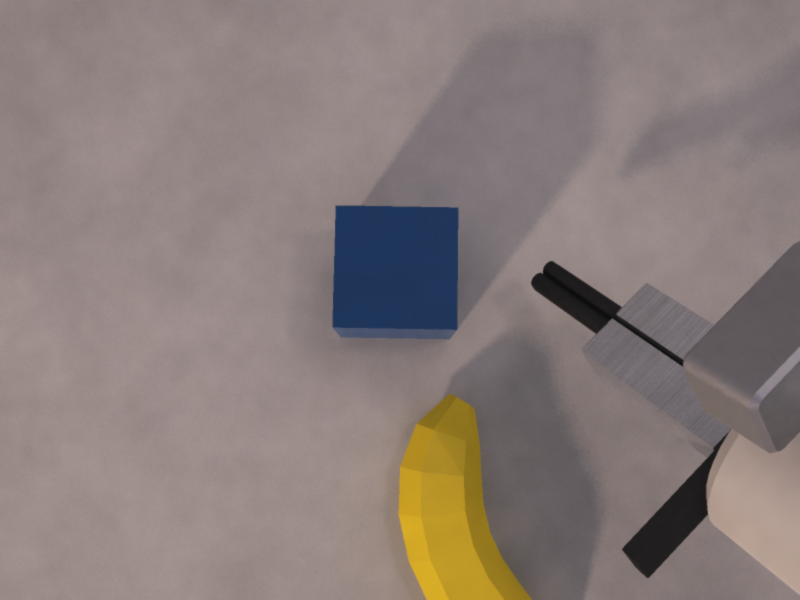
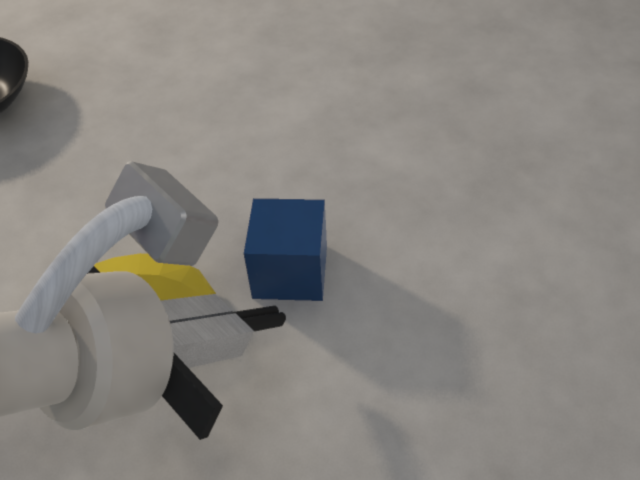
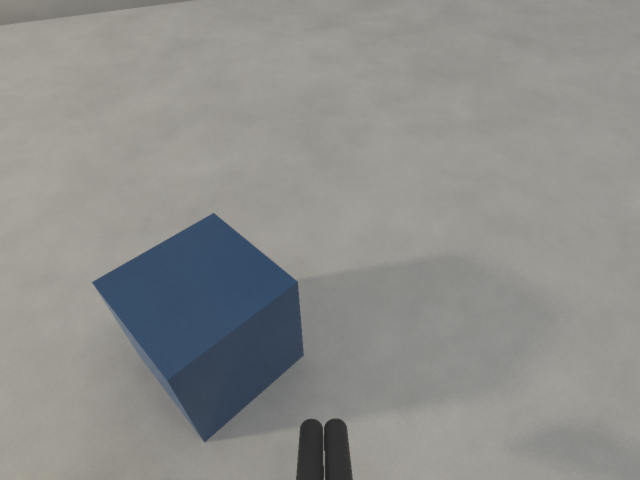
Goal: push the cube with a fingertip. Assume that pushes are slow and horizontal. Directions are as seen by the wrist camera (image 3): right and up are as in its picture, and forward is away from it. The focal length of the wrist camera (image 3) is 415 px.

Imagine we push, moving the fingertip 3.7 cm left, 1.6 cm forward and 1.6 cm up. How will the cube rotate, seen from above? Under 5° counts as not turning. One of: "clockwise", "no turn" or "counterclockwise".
clockwise

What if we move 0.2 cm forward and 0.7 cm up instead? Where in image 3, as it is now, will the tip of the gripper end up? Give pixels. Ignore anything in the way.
(323, 407)

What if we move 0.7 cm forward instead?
(323, 423)

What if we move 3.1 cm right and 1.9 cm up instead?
(431, 367)

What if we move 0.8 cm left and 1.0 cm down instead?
(295, 468)

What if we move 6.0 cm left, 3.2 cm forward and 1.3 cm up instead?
(155, 356)
